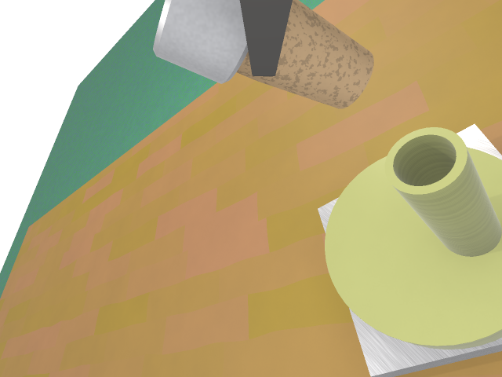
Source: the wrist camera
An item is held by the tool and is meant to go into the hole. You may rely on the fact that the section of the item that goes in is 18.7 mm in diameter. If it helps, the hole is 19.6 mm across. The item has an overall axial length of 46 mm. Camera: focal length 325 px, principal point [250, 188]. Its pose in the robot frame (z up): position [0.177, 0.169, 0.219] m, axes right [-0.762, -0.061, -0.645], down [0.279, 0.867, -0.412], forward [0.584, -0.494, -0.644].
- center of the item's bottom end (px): [351, 80]
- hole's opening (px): [422, 159]
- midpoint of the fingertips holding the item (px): [263, 40]
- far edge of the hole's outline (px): [409, 140]
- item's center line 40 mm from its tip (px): [198, 2]
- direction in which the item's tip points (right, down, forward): [0.89, 0.28, 0.35]
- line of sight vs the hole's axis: 33°
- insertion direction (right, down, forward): [0.64, 0.41, 0.64]
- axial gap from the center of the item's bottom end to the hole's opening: 47 mm
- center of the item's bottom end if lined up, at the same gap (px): [364, 69]
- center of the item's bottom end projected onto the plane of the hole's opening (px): [413, 167]
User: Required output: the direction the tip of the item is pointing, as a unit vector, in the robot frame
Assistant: [-0.40, 0.02, -0.92]
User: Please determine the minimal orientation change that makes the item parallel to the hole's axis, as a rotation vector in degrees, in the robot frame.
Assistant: [-1, -24, 0]
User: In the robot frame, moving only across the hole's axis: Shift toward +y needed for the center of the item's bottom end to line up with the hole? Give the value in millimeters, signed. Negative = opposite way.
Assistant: -2
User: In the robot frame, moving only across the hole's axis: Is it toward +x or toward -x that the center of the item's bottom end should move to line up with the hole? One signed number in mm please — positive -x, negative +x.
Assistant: 3
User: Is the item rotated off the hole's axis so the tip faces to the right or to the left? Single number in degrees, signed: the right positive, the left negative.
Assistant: 22
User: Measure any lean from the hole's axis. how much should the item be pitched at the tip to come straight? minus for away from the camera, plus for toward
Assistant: -8°
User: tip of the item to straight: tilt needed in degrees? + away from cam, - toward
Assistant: +8°
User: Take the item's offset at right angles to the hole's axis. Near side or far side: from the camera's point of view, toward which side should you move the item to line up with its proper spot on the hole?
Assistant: Far side
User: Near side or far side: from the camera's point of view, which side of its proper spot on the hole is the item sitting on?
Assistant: Near side
